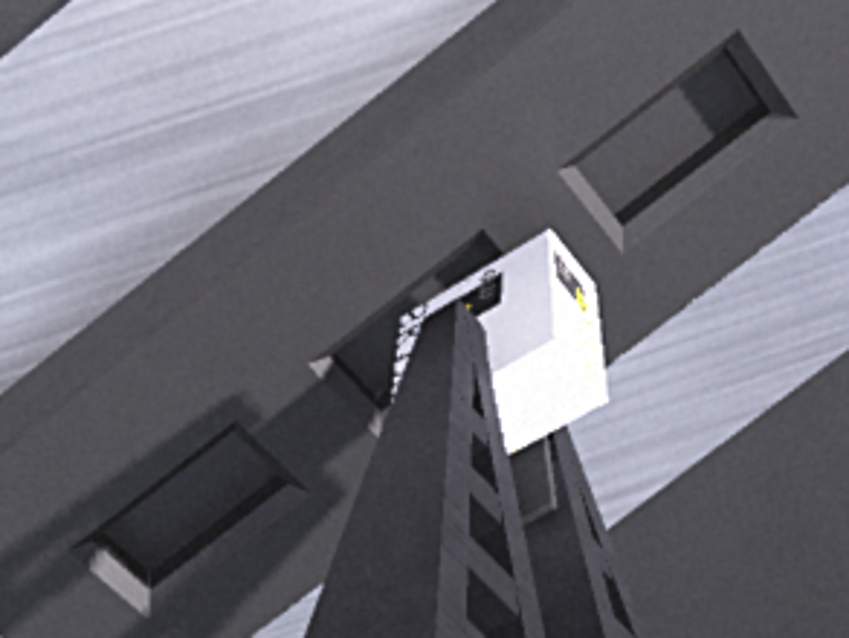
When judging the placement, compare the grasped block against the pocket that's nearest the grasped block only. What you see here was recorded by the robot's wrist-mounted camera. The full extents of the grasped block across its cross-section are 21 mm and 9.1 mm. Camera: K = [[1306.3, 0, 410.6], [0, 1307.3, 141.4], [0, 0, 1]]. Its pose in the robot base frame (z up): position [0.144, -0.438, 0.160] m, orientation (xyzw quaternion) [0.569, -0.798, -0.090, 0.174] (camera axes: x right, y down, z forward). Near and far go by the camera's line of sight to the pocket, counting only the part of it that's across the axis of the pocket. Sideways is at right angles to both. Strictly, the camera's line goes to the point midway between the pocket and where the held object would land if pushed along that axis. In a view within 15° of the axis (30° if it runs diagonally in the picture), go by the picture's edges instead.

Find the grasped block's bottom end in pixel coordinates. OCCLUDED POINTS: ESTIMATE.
[496, 299]
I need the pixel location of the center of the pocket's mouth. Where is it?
[430, 336]
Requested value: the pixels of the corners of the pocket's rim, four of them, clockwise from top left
[330, 364], [478, 249], [529, 309], [384, 420]
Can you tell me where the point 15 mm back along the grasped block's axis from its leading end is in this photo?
[495, 376]
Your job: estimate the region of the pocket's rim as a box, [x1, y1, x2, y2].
[330, 249, 529, 420]
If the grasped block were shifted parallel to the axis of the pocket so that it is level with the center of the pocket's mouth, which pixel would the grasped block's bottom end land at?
[490, 286]
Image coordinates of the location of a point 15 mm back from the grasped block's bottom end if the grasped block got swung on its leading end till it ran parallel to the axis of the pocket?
[529, 363]
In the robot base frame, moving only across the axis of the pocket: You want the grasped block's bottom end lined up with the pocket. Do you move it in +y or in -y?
+y
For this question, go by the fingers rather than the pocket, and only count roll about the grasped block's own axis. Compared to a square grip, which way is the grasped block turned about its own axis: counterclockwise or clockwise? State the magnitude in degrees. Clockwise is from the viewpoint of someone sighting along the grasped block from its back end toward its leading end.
Counterclockwise, 1°
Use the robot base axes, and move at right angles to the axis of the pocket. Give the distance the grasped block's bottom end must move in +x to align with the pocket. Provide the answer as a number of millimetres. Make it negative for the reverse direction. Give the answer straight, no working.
-3.7
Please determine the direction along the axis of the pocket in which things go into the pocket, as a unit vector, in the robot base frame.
[0.00, 0.00, -1.00]
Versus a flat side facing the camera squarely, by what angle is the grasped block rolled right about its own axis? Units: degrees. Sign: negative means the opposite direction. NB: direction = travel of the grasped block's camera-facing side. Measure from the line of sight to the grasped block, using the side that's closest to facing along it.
-36
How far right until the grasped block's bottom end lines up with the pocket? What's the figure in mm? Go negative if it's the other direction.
-9.0
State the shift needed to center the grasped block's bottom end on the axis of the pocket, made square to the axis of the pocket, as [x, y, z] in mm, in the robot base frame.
[-3.7, 8.7, 0.0]
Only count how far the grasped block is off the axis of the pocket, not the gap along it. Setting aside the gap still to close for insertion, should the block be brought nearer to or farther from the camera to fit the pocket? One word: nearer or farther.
farther
